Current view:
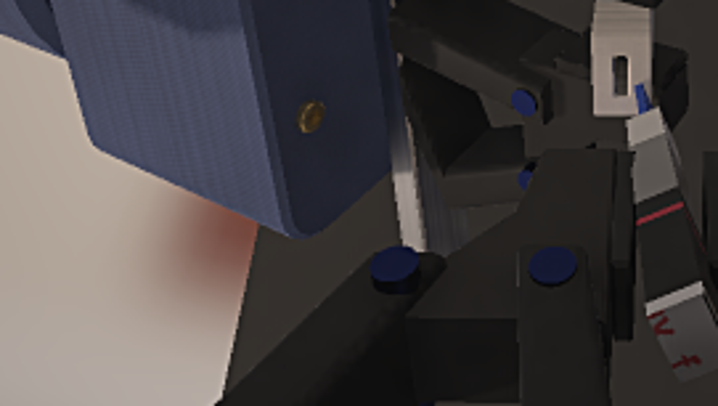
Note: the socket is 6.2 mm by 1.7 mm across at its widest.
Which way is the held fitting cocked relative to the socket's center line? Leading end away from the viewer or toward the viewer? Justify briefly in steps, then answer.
Leading end at [645, 100]
30 mm back along its center line: [673, 245]
If it were straight, that would be at [640, 273]
The difference has a component of 26.7 px toward the viewer
At about 7.6 px/mm, that's 26.7 / 7.6 = 3.5 mm
Its tail end leans asin(3.5 / 30) = 7° that way, so its leading end points away from the viewer
So: Away
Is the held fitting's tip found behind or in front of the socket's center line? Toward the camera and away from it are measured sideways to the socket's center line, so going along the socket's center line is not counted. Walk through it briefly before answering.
Leading end at [645, 100], socket at [621, 77]
Gap along the axis ≈ 0.4 mm
Pushed straight in, it lands at [645, 98]
Its miss has a component of 20.2 px away from the viewer
Scale that way ≈ 6.31 px/mm
Offset = 20.2 / 6.31 = 3.2 mm
So: Behind
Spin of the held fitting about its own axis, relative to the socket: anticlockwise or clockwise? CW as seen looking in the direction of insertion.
Anticlockwise
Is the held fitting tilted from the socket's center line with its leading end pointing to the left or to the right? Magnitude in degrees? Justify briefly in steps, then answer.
Leading end at [645, 100]
30 mm back along its center line: [673, 245]
If it were straight, that would be at [640, 273]
The difference has a component of 31.5 px to the right
At about 9.69 px/mm, that's 31.5 / 9.69 = 3.3 mm
Its tail end leans asin(3.3 / 30) = 6° that way, so its leading end points to the left
So: 6 degrees left
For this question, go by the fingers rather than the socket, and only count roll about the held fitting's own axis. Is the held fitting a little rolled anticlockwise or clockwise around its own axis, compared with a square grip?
Anticlockwise
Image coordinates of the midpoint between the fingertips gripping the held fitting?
[669, 185]
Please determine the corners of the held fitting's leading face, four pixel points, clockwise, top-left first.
[633, 84], [641, 81], [657, 115], [649, 119]
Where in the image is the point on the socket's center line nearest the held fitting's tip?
[621, 78]
